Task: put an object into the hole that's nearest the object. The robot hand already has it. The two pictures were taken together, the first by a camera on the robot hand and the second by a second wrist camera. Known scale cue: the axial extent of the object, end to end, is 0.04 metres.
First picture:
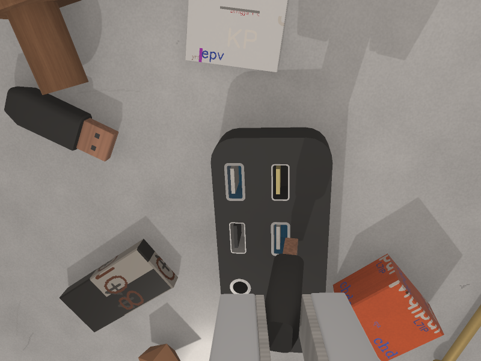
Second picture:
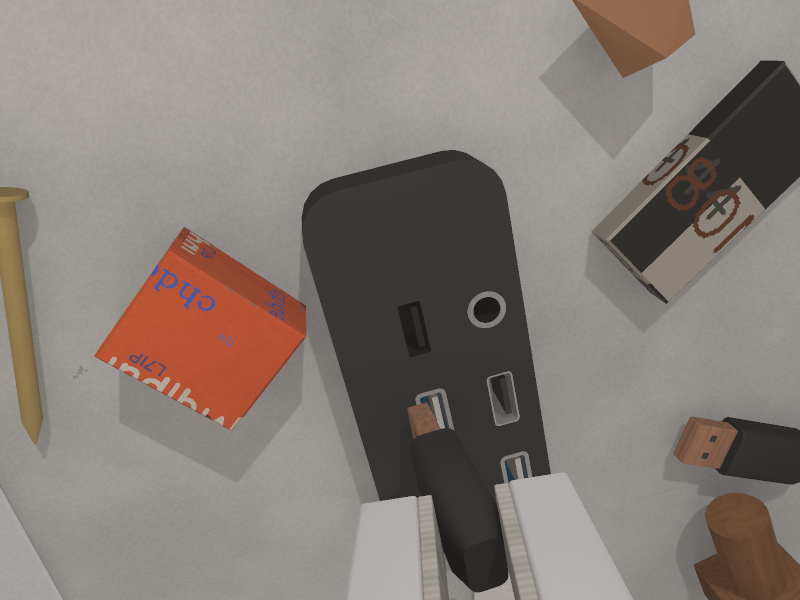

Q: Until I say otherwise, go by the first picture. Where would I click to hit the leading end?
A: (290, 252)

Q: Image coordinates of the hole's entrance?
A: (280, 239)

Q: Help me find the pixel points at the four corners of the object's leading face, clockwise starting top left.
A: (285, 237), (298, 238), (296, 267), (283, 265)

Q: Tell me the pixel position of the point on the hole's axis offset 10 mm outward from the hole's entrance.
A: (279, 254)

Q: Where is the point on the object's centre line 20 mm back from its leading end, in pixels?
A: (286, 287)

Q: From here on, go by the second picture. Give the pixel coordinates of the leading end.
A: (421, 427)

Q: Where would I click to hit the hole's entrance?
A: (435, 418)

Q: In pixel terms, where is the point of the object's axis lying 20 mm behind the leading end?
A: (448, 485)

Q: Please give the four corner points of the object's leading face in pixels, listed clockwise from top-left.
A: (406, 407), (426, 401), (435, 447), (416, 453)

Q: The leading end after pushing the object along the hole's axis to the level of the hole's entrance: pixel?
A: (417, 415)

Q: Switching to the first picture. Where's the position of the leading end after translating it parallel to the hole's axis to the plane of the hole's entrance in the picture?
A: (290, 244)

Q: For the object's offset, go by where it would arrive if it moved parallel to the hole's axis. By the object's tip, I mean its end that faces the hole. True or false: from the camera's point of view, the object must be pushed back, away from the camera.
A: False

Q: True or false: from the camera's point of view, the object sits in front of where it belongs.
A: False

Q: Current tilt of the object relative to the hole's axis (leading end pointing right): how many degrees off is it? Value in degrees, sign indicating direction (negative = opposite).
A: 4

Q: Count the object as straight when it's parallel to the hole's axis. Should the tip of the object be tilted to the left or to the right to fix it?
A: The tip should be tilted to the left.

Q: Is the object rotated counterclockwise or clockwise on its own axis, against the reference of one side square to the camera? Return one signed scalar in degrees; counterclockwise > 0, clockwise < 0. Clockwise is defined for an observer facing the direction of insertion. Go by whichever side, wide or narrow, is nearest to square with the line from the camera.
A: 4
